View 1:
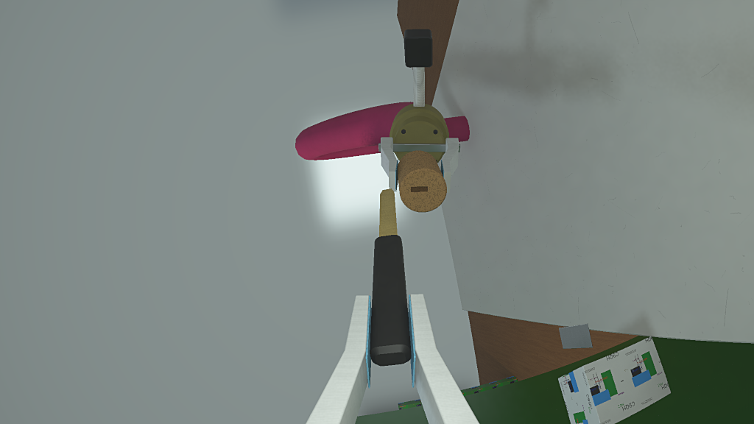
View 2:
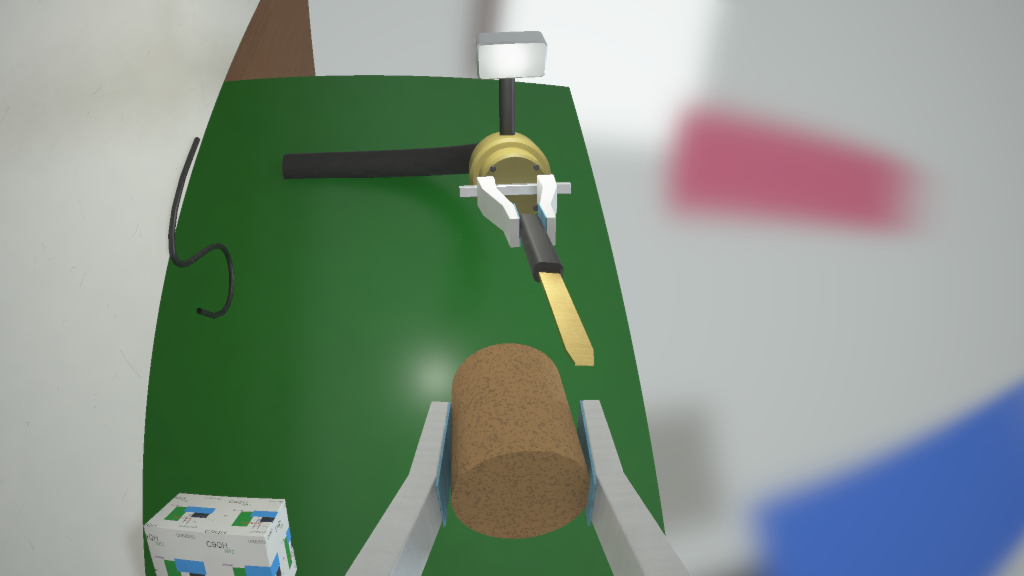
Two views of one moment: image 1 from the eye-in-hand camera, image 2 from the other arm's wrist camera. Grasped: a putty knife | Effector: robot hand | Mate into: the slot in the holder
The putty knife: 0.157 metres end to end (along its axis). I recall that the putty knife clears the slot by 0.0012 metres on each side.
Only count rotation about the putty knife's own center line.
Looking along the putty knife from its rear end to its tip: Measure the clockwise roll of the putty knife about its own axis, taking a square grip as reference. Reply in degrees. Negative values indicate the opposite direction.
-8
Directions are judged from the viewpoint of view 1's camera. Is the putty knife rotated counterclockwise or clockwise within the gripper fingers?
counterclockwise
